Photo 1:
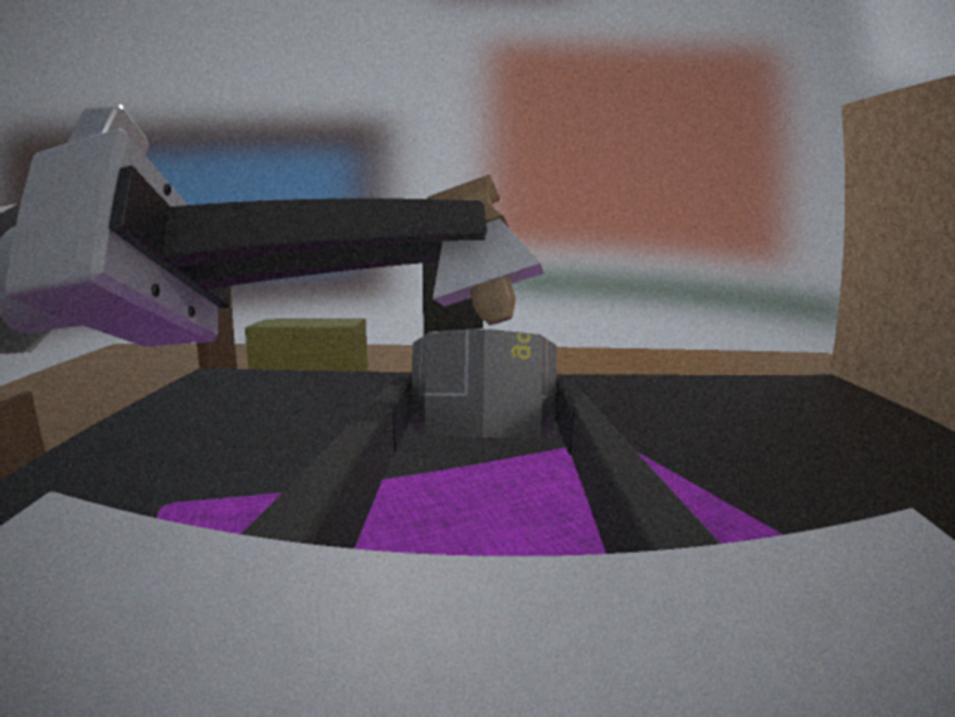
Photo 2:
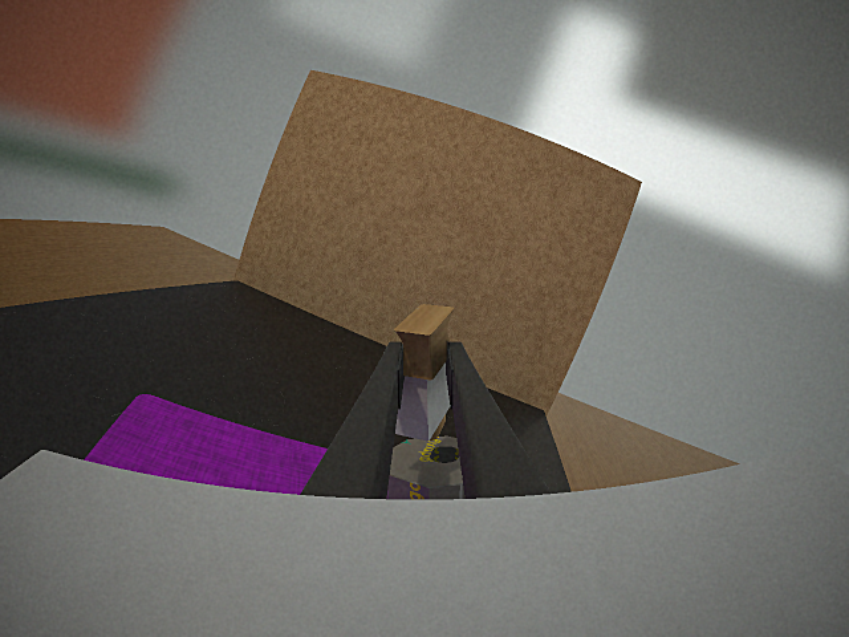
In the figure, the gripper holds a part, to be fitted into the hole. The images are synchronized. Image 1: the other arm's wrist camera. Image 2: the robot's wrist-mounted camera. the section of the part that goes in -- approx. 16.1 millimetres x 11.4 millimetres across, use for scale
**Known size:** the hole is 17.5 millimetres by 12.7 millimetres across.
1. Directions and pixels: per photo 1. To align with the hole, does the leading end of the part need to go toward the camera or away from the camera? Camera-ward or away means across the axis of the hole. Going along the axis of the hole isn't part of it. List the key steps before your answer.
Photo 1: tip at (500, 321), hole at (497, 341)
Photo 2: tip at (431, 433), hole at (445, 454)
Let g be the gap along the axis, d the offset away from photo 1's camera, and s the offset to the right in photo 1
s ≈ 1.1 mm
In photo 1 it looks 7.7 mm out along the axis: 0.99 g - 0.17 d = 7.7
In photo 2 it looks -6.1 mm across the axis (right is positive): -0.99 d + 0.16 s = -6.1
Solving: g = 8.9 mm, d = 6.3 mm
=> Toward

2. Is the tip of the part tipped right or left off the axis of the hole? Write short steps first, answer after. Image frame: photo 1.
Tip at (500, 321)
50 mm back along its center line: (465, 204)
If it were straight, that would be at (501, 200)
The difference has a component of 35.7 px left
At about 2.5 px/mm, that's 35.7 / 2.5 = 14.3 mm
Its tail end leans asin(14.3 / 50) = 17° that way, so its tip points right
=> Right

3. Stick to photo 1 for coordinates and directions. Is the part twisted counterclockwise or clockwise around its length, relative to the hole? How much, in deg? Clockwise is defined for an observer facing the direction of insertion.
Clockwise, 12 deg

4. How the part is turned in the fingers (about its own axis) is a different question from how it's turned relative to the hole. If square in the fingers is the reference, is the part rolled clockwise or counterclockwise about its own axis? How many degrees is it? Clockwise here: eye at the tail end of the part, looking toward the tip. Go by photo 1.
Clockwise, 22 deg

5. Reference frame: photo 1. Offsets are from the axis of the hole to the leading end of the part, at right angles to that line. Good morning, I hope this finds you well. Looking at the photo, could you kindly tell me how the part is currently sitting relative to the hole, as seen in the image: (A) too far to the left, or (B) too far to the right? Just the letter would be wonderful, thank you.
B

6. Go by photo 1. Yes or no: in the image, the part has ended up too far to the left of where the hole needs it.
No

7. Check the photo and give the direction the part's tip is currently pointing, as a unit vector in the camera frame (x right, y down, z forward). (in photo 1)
[0.27, 0.95, -0.13]

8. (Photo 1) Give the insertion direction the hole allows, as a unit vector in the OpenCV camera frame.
[-0.02, 0.99, -0.13]

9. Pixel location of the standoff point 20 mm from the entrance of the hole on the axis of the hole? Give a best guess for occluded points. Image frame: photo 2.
(445, 412)

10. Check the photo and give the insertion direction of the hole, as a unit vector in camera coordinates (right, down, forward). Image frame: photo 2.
[0.00, 0.99, 0.12]

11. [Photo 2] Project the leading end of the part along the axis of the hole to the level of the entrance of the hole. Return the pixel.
(431, 452)

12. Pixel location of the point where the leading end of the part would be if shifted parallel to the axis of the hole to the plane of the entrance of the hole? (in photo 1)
(500, 344)

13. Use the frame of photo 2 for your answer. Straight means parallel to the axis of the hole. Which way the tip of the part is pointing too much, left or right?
It points too much to the right.

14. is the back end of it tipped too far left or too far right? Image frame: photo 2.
left

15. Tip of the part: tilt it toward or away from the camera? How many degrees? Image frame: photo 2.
Toward, 16°

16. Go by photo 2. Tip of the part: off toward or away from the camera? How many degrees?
Away, 16°

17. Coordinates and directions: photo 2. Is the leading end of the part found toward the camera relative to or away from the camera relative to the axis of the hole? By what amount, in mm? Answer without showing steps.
Away, 2.2 mm

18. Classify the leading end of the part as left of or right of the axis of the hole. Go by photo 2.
Left

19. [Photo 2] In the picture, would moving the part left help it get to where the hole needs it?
No
